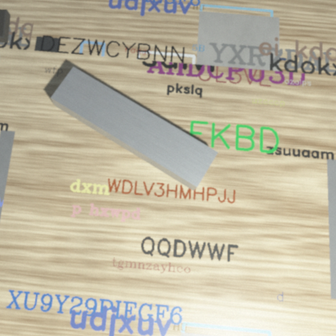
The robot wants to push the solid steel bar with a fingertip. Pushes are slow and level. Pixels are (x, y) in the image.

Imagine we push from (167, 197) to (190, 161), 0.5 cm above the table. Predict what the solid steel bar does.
It slides, and turns counterclockwise by about 15° (seen from above).
